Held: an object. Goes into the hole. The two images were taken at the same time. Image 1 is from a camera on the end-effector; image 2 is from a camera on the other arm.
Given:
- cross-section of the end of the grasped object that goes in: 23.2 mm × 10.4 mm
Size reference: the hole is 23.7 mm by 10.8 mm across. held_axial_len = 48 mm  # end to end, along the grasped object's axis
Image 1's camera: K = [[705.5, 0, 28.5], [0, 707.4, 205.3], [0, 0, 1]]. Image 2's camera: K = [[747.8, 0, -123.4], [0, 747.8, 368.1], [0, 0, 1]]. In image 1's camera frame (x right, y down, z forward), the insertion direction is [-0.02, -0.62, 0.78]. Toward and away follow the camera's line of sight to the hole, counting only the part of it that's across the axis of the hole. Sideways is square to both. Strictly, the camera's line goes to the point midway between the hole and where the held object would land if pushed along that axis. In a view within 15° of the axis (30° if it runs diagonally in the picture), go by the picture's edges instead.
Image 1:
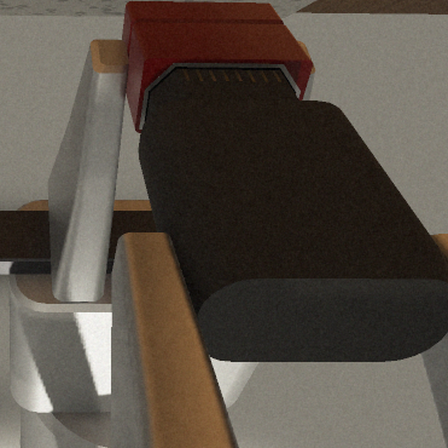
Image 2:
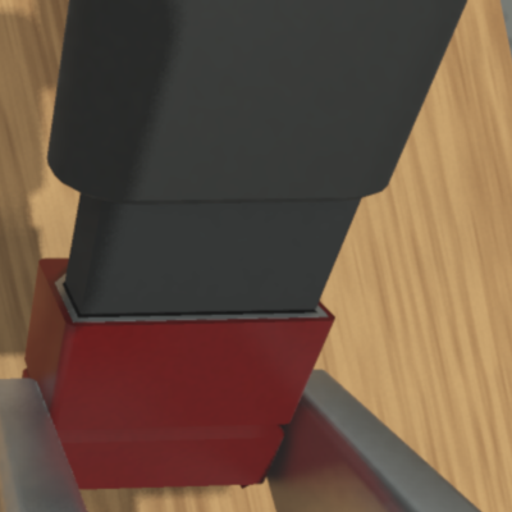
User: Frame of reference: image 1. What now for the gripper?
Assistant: It's lined up and straight, so slide it straight in.
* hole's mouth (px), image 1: [221, 97]
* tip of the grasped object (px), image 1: [221, 98]
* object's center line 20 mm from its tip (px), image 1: [255, 171]
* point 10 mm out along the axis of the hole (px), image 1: [237, 131]
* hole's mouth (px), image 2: [178, 287]
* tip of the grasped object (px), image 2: [178, 286]
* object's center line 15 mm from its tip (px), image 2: [218, 142]
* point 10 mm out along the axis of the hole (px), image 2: [204, 195]
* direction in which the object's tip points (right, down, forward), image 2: [0.00, 0.80, 0.60]
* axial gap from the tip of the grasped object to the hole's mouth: 0 mm
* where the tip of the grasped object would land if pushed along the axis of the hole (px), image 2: [178, 287]
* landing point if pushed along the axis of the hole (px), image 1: [221, 97]
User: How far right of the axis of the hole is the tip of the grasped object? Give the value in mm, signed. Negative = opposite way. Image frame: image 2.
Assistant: 0
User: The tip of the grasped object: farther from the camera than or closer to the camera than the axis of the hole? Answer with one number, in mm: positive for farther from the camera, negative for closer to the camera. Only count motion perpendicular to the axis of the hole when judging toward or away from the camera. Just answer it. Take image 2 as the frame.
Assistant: 0
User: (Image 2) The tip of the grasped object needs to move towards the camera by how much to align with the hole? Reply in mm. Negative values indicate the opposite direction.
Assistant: 0
